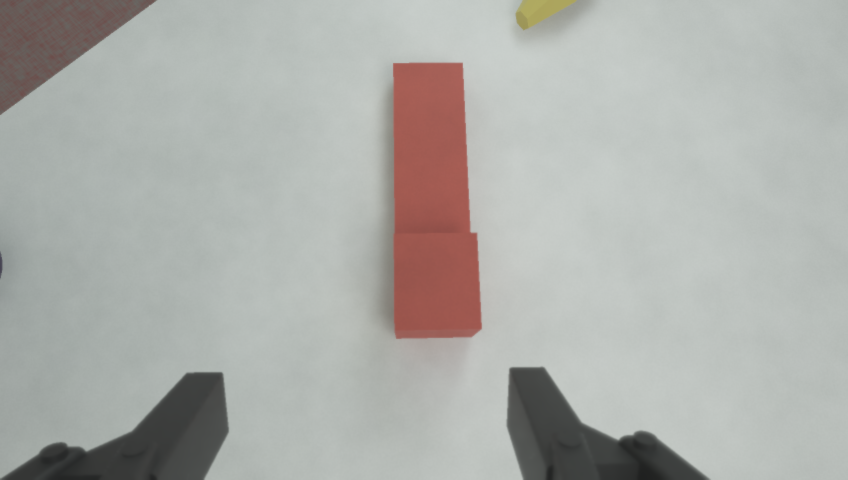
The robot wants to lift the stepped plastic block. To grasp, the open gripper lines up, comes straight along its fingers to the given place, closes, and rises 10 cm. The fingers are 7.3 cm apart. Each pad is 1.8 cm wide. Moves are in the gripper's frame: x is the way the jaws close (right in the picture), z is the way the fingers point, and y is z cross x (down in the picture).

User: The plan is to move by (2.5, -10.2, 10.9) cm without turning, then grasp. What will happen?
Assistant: The fingers miss it, and close on air.
